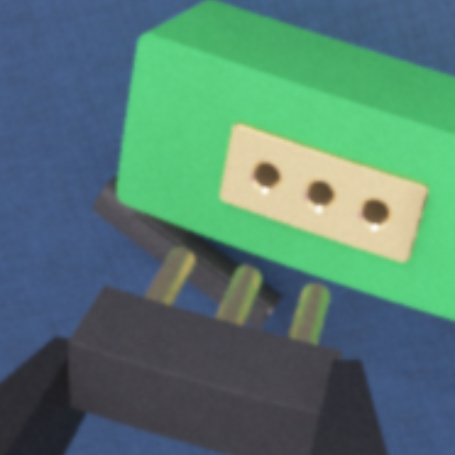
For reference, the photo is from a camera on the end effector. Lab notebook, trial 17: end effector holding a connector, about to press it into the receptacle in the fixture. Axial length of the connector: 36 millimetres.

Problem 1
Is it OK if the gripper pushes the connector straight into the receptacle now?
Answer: No. Swing the connector's rear end 6° left and 3° toward the top of the picture, pivoting on its leading end. Shift the connector 2.4 mm right and 0.5 mm toward the bottom of the picture. Then push it straight in.
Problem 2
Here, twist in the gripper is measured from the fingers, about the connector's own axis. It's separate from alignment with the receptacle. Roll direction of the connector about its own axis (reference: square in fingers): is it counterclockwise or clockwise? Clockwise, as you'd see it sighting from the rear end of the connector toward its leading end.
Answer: Clockwise
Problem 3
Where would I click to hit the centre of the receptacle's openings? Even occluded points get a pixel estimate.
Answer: (319, 195)
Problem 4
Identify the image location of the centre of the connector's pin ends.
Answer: (248, 277)
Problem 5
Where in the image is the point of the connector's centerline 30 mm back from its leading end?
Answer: (202, 387)
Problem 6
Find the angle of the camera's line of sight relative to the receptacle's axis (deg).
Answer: 30°
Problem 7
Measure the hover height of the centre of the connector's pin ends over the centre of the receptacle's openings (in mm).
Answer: 36.3 mm
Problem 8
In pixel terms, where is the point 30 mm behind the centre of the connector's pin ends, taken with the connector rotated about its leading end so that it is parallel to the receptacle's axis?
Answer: (179, 375)
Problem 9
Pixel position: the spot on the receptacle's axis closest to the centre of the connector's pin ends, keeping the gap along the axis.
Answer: (261, 281)
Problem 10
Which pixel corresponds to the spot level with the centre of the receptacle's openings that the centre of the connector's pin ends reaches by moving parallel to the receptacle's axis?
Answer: (308, 192)
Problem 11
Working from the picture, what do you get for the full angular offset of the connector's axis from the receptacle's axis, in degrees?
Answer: 7°
